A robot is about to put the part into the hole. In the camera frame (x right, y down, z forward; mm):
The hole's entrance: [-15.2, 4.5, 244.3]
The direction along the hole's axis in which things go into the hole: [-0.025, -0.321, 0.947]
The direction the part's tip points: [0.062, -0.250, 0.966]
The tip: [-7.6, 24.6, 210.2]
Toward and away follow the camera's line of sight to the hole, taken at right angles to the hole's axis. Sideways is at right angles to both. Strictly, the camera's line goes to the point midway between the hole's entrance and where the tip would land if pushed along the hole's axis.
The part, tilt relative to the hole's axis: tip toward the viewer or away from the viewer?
away
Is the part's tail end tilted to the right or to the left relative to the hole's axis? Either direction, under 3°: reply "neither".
left
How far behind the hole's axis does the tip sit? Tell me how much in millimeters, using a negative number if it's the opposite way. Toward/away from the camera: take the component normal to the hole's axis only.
7.5
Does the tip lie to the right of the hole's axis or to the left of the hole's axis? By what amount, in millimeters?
right, 7.2 mm
